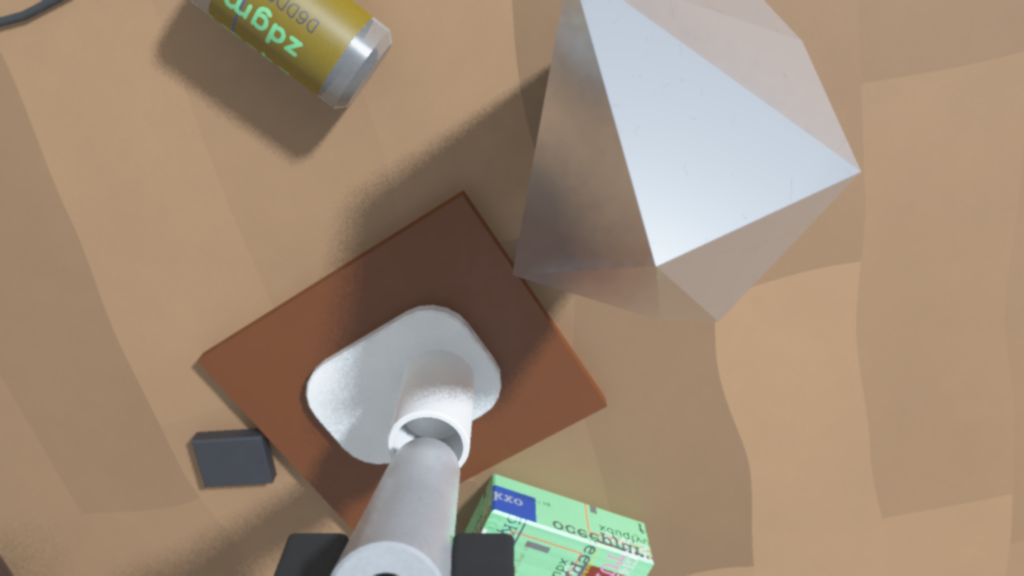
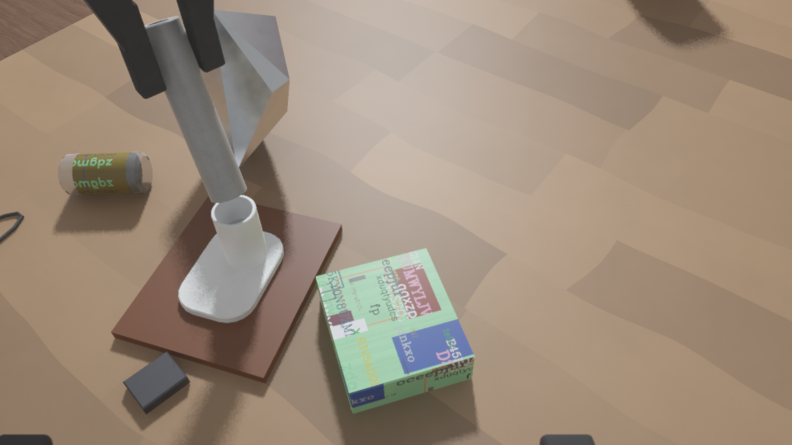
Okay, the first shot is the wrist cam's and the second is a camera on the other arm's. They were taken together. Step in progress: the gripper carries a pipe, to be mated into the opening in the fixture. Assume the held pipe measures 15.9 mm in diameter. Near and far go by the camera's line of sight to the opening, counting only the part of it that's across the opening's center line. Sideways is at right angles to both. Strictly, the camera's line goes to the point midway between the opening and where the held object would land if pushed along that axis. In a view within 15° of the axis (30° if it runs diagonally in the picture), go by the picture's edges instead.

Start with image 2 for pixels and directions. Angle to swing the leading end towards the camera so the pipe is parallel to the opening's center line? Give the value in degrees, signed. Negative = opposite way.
-24
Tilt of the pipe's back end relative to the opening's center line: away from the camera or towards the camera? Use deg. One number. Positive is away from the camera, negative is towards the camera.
24
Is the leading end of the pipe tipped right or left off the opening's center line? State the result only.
right
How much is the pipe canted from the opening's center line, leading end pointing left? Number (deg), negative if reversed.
-5
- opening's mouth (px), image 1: [428, 446]
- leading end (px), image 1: [424, 472]
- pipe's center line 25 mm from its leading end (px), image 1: [415, 502]
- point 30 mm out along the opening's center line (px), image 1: [412, 535]
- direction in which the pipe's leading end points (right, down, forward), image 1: [-0.05, 0.01, 1.00]
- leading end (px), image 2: [228, 194]
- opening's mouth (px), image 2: [233, 210]
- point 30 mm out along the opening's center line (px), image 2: [217, 159]
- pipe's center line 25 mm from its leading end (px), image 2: [206, 140]
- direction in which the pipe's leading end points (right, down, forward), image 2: [0.25, 0.86, 0.44]
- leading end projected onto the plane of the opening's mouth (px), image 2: [233, 209]
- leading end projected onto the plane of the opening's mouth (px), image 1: [428, 446]
